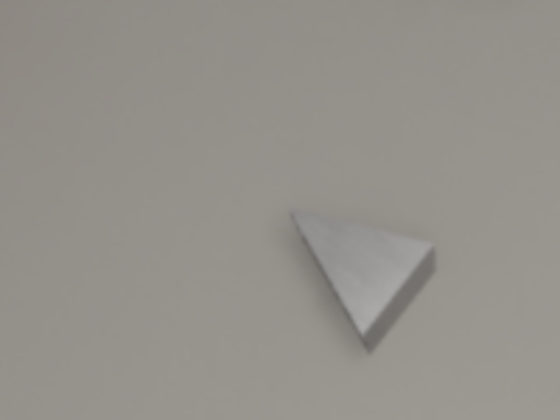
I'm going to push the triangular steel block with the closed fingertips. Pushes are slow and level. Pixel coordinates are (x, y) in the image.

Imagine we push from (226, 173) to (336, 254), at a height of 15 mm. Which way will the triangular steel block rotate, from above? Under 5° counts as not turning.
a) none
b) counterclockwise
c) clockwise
a
